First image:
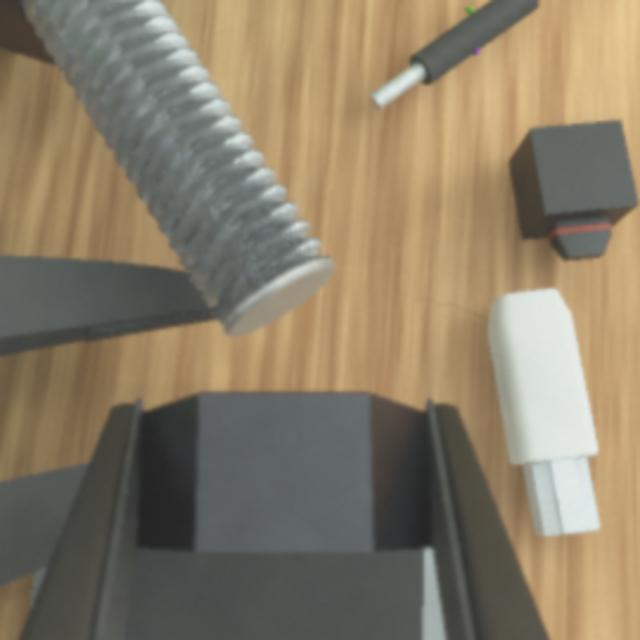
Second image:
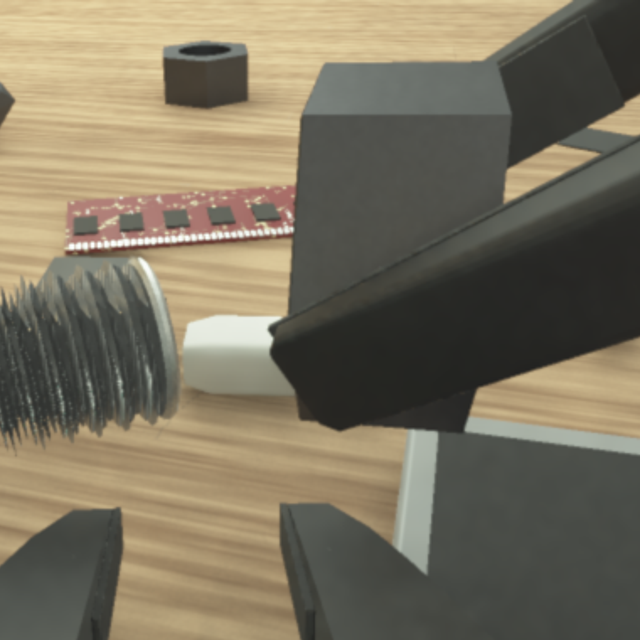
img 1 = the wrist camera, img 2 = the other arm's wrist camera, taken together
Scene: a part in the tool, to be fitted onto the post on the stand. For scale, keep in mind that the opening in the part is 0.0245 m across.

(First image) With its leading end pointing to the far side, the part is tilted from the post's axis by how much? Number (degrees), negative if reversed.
+5
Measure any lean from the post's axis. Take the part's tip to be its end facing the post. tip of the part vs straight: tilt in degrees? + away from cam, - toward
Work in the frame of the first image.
+5°
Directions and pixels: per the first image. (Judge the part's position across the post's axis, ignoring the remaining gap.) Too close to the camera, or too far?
Too close.
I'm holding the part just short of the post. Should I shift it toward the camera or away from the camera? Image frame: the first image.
I should shift it away from the camera.
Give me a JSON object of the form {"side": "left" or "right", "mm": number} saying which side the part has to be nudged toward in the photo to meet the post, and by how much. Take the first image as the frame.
{"side": "right", "mm": 9.2}
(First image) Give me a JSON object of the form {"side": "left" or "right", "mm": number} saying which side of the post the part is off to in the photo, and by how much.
{"side": "left", "mm": 9.2}
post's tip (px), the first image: (282, 303)
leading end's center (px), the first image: (284, 411)
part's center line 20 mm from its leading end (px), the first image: (284, 545)
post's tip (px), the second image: (156, 338)
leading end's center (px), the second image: (310, 245)
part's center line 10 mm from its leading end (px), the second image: (391, 248)
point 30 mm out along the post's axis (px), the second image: (347, 299)
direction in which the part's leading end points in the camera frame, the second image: [-0.98, -0.08, 0.21]
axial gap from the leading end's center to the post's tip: 17.9 mm
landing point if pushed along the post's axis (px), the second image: (174, 269)
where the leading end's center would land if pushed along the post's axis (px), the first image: (224, 314)
